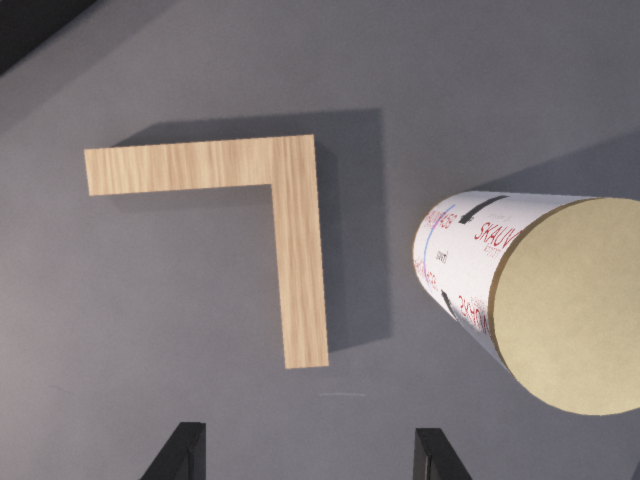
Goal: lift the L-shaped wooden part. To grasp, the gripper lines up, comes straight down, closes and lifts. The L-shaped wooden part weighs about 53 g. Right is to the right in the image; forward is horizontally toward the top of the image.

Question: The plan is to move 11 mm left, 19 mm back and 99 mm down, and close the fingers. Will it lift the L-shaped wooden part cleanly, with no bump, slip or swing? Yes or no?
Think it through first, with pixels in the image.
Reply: Open fingertips: (228, 382) and (355, 385)
Their height above the table: 10 mm
Way in: clear.
Between the pads: nothing. They close 2 mm to the side of it.
Answer: No
